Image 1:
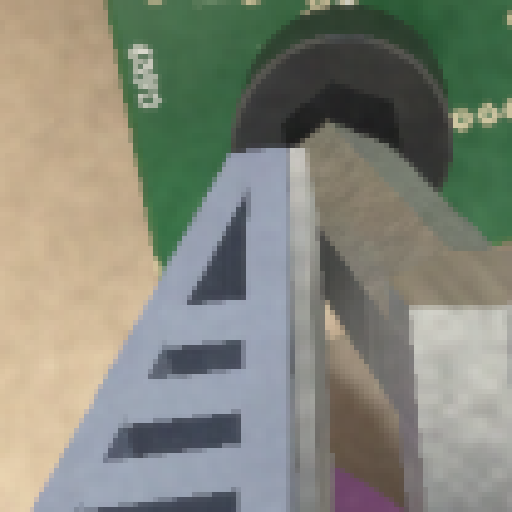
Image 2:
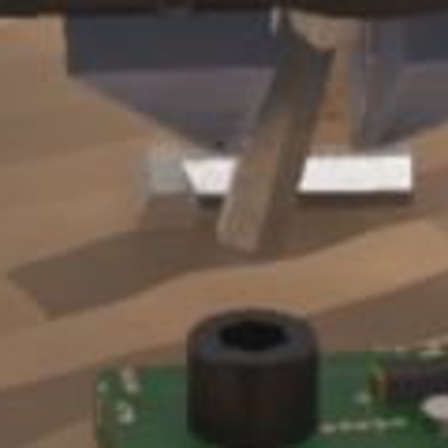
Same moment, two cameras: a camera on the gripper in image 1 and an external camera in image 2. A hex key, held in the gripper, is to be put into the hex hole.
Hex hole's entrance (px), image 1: (343, 144)
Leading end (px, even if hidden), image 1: (332, 185)
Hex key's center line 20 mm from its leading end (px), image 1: (411, 281)
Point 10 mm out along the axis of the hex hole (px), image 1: (340, 186)
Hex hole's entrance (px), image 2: (252, 336)
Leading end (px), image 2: (249, 243)
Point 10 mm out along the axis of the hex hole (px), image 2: (253, 257)
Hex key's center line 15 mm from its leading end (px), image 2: (280, 124)
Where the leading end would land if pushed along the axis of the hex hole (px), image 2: (249, 334)
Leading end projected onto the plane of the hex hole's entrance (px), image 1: (336, 137)
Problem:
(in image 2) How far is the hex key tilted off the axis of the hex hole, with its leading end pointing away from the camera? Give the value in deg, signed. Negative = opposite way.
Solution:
-2
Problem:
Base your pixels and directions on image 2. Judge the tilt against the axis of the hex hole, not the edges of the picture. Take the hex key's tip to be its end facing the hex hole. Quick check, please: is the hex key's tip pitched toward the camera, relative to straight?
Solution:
Yes
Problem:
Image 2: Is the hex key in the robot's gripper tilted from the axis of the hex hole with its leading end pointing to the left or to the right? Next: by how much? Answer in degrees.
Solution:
13 deg left
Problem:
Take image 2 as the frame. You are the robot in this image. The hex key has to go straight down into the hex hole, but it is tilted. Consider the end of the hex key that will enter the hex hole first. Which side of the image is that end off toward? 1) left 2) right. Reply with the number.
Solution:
1
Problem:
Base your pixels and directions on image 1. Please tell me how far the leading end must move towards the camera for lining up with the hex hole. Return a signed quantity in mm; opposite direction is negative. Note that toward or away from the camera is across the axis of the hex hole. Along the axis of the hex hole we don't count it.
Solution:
-0.5
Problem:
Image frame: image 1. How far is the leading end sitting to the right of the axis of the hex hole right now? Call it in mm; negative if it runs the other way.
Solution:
-0.5
